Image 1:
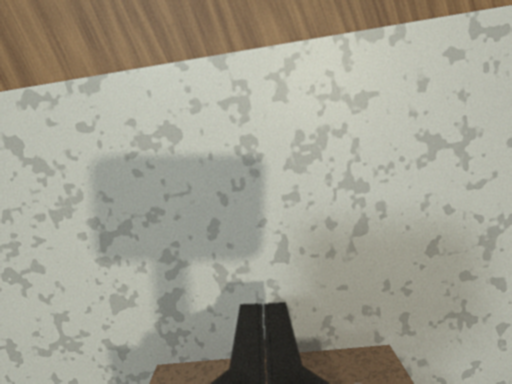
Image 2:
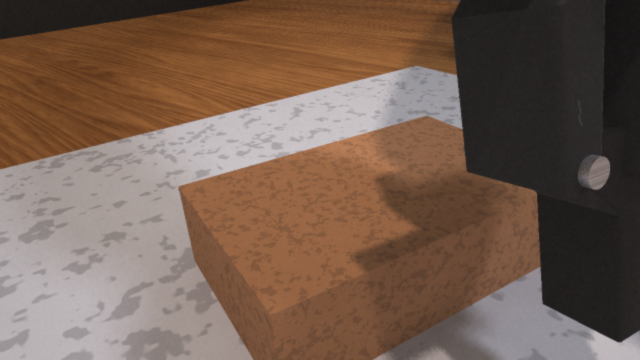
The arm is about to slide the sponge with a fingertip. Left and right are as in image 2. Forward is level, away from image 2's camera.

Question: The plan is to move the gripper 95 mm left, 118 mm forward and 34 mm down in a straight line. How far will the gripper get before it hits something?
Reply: About 28 mm
